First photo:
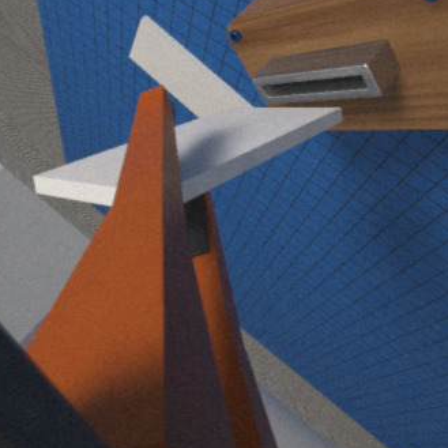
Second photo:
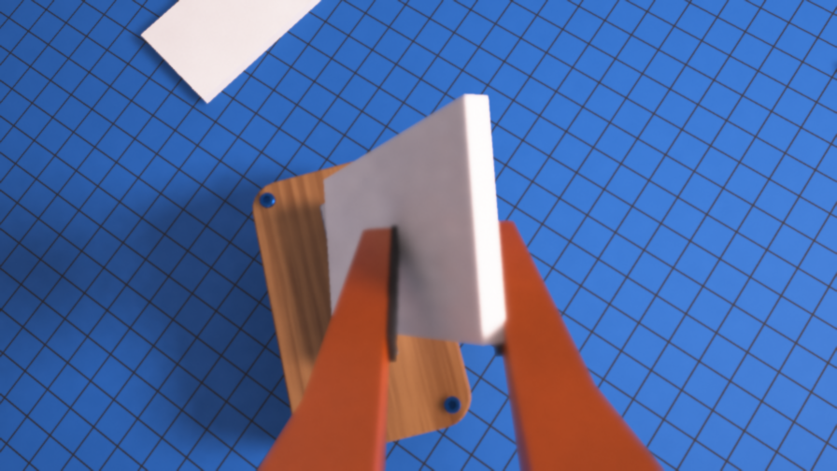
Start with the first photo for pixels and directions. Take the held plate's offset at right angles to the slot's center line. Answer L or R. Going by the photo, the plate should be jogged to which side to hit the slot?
R

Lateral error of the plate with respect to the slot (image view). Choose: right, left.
Left

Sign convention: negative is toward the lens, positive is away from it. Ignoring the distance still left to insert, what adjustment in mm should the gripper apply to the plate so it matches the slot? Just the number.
-6

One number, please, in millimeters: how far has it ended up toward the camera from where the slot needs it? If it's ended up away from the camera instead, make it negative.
-6 mm

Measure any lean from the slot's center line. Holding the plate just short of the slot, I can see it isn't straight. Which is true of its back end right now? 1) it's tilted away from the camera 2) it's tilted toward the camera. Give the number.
2

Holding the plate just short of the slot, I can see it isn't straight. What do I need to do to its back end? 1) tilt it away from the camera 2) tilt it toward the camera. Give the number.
1

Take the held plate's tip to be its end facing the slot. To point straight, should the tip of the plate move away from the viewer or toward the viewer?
toward

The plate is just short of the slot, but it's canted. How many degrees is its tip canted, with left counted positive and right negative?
-13.8°

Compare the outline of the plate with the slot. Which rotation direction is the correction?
Counterclockwise

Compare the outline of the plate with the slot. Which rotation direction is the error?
Clockwise

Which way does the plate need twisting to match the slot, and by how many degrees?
Counterclockwise, 8.3°
